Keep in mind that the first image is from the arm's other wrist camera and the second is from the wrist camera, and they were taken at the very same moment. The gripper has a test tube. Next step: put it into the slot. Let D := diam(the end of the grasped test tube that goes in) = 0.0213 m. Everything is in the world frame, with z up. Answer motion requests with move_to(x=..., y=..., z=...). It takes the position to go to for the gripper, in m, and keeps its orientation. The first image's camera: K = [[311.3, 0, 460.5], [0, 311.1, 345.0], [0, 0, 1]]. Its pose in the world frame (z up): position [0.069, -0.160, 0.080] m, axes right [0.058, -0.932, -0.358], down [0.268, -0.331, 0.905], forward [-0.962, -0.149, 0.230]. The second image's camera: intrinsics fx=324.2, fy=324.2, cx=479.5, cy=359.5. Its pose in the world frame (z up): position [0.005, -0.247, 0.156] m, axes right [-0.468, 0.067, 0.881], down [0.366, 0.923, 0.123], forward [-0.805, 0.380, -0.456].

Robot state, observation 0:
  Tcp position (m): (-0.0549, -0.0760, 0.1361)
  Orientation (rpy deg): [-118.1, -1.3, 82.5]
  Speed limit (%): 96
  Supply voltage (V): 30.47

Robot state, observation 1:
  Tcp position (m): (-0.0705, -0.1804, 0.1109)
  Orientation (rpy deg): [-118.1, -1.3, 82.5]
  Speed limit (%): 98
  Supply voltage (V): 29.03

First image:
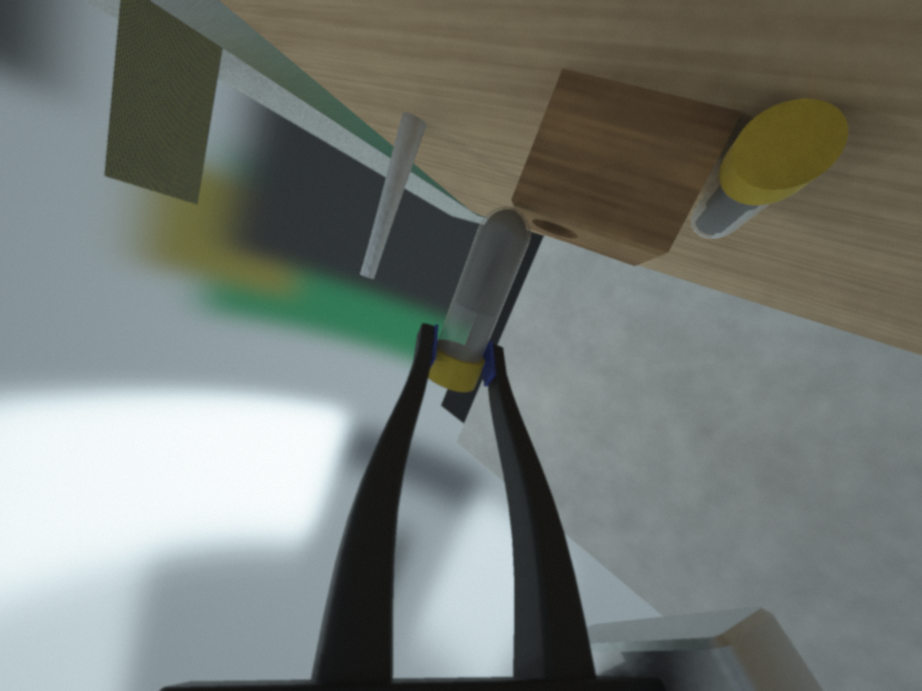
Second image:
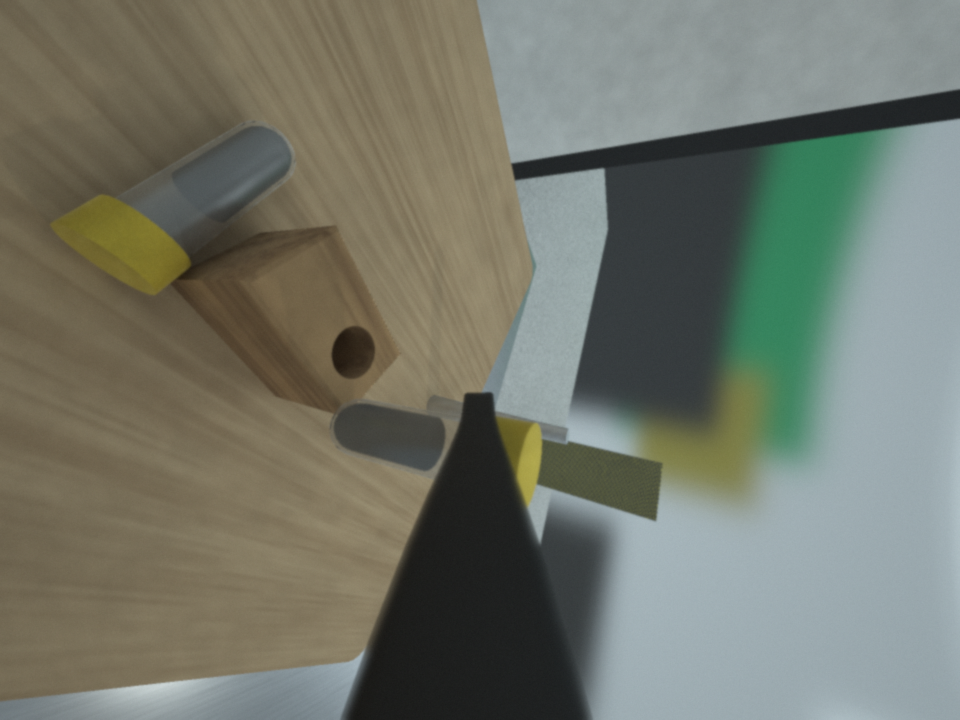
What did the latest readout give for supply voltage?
29.03 V
